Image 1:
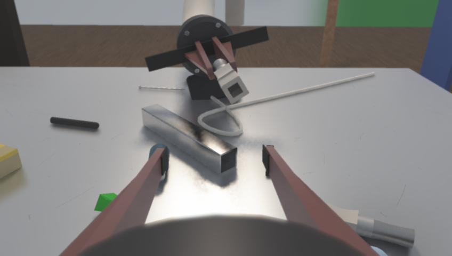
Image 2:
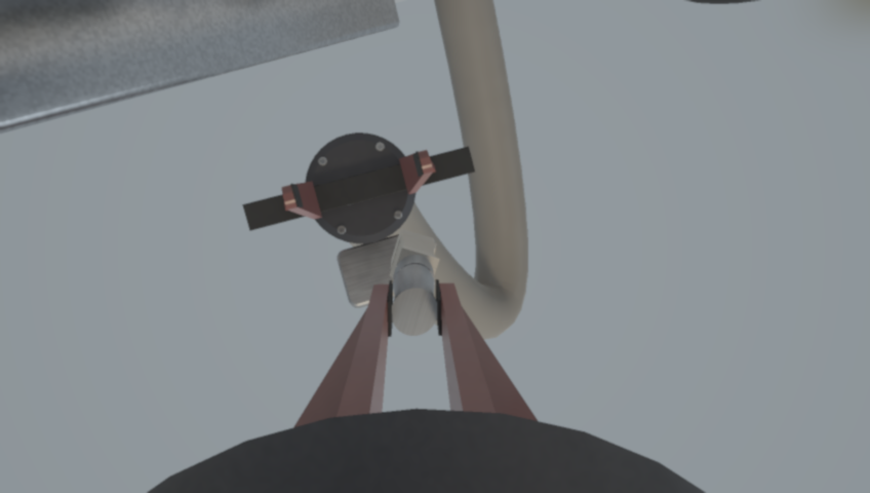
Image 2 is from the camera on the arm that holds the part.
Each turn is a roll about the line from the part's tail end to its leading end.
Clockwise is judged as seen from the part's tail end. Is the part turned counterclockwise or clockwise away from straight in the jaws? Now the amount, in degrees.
clockwise, 18 degrees
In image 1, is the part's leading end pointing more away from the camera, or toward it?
toward
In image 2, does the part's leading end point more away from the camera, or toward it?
away
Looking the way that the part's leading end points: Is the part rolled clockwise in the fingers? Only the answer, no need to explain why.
yes
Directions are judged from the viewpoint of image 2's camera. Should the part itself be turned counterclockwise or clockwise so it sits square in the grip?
counterclockwise
